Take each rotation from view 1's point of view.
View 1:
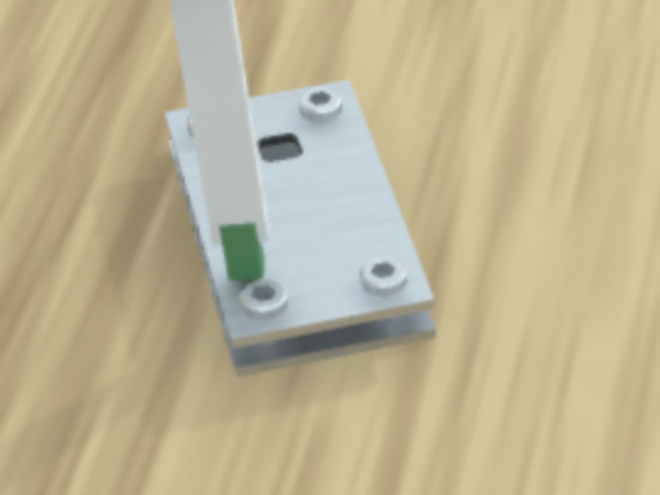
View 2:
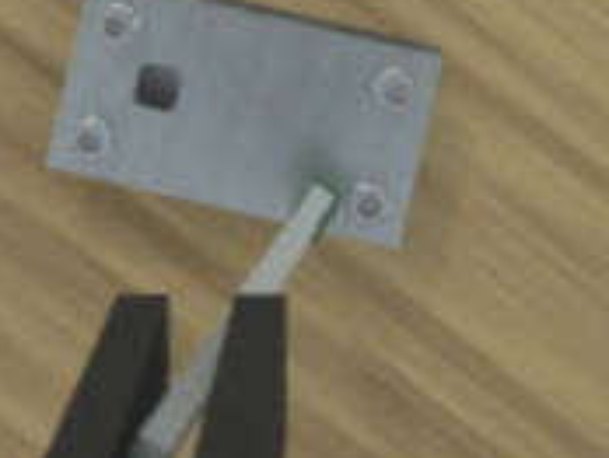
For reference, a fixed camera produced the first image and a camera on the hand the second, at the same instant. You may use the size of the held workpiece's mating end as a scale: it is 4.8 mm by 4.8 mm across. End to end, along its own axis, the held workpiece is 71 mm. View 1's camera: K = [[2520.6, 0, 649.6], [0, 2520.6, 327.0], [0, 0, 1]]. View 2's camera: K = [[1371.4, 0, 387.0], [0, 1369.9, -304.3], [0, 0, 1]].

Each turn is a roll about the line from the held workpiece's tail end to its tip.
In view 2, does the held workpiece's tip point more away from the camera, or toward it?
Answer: away
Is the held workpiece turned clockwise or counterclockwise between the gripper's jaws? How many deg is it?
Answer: 27.7° clockwise
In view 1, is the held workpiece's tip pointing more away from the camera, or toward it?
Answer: away
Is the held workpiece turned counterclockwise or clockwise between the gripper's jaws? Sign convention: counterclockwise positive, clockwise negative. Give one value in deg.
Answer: -27.7
